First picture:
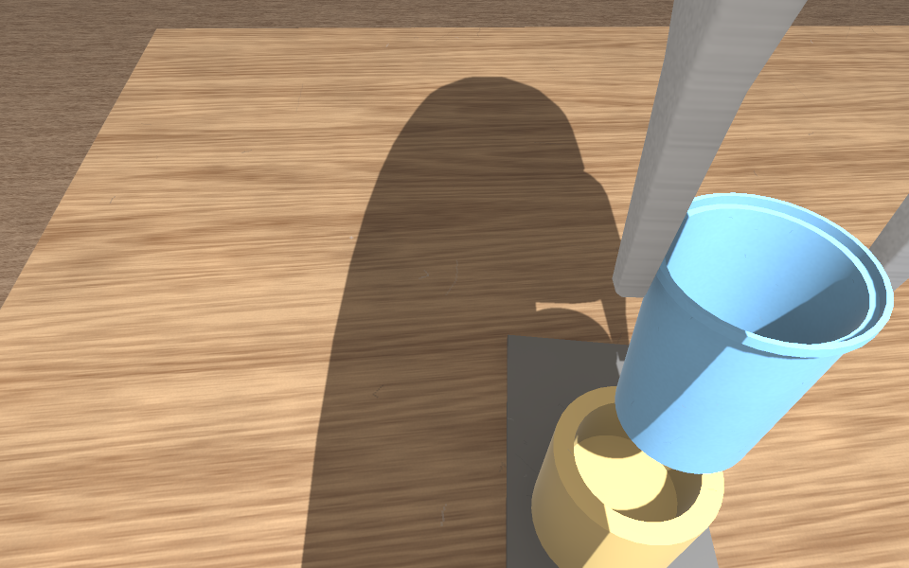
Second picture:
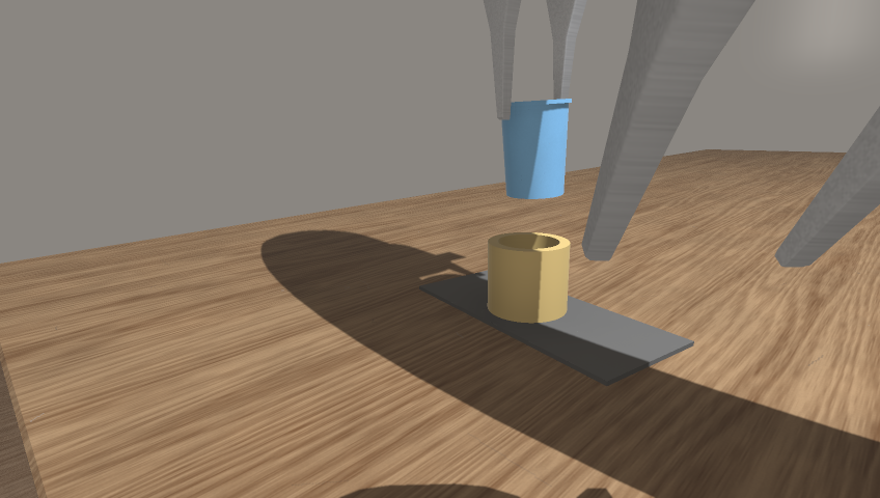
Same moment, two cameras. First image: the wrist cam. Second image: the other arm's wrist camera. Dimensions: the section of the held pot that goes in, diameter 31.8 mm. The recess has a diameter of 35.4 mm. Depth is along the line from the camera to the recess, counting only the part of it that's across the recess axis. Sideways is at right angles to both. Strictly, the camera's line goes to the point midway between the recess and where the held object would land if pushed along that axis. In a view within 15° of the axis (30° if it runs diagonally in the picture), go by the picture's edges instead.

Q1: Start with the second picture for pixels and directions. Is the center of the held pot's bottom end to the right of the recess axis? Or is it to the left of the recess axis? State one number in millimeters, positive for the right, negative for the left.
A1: +2.8
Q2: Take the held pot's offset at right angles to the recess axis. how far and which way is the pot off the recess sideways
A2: 2.8 mm right
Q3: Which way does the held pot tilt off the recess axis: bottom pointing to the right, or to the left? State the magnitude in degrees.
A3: 2 deg right
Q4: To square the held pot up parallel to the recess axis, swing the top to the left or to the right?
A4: right
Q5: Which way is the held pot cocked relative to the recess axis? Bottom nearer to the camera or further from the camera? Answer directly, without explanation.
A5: further
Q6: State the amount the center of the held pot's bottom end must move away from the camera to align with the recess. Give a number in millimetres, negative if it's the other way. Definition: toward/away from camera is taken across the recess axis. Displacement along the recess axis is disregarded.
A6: -1.0
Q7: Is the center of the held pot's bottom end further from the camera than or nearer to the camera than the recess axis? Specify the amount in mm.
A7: 1.0 mm further
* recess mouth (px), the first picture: (637, 457)
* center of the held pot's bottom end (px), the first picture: (681, 411)
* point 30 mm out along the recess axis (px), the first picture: (673, 399)
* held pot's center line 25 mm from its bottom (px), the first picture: (717, 348)
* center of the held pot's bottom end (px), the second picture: (534, 193)
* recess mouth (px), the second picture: (528, 241)
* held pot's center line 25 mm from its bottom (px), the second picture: (534, 148)
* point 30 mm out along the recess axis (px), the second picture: (529, 189)
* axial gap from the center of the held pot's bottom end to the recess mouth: 27.4 mm
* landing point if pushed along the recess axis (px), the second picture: (533, 240)
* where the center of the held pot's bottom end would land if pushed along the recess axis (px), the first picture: (647, 462)
